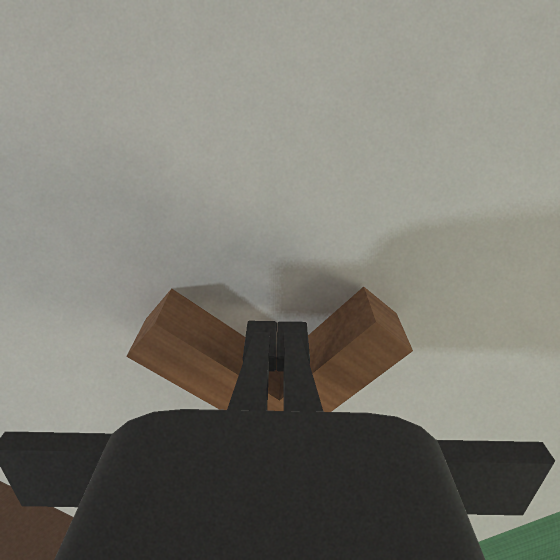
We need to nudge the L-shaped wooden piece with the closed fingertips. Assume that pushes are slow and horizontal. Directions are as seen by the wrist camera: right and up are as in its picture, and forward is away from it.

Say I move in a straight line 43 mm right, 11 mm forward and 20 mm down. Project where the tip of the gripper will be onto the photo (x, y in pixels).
(381, 372)

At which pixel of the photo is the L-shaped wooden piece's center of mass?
(272, 364)

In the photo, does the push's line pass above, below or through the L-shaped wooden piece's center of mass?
Above it

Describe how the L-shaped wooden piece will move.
It slides, and turns clockwise by about 35° (seen from above).

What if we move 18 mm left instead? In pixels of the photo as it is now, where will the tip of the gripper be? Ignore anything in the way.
(230, 327)

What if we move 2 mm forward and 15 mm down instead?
(277, 364)
